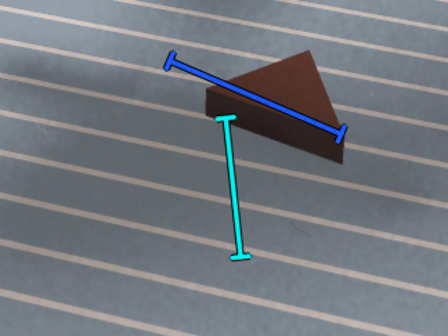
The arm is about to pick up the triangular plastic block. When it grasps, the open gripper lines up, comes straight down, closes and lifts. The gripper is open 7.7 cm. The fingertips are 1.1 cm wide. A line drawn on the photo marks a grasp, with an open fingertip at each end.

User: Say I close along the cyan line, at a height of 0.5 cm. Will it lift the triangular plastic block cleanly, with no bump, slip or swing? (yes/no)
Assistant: no
